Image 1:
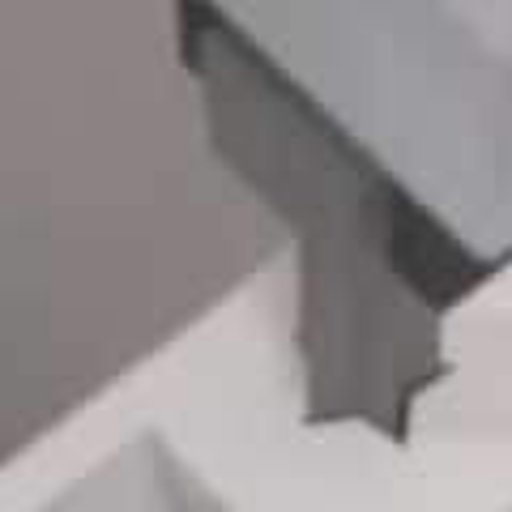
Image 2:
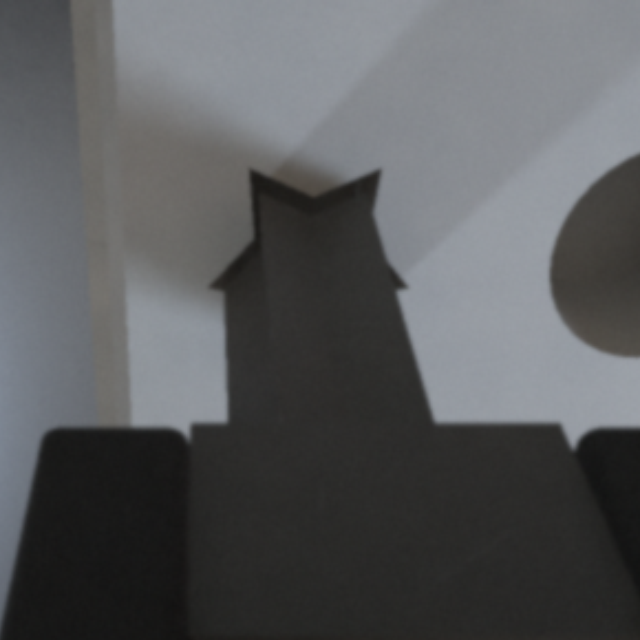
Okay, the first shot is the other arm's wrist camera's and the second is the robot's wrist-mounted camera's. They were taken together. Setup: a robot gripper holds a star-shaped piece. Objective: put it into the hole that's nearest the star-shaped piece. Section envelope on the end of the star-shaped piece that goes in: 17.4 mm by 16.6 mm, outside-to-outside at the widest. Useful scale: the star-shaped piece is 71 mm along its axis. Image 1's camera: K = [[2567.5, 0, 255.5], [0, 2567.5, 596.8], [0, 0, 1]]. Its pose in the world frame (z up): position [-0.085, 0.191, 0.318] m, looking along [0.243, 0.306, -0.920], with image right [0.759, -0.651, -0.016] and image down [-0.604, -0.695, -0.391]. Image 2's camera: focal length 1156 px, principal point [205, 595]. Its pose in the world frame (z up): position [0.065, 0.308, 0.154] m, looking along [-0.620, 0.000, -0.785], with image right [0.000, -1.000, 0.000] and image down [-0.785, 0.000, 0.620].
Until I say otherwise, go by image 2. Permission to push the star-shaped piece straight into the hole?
Yes. It's lined up and straight, so guide it straight in.
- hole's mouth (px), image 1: [369, 374]
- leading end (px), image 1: [364, 374]
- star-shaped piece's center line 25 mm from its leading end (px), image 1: [365, 274]
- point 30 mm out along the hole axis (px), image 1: [376, 247]
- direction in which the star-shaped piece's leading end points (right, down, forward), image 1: [0.03, 0.37, 0.93]
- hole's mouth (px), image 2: [310, 256]
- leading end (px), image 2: [308, 263]
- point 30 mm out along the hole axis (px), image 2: [336, 398]
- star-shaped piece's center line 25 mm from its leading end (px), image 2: [328, 385]
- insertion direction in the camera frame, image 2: [0.00, -0.62, 0.78]
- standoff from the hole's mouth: 0.4 mm
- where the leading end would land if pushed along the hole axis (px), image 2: [308, 262]
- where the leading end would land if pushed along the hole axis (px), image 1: [364, 376]

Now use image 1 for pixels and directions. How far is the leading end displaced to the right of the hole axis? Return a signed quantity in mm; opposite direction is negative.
-0.6
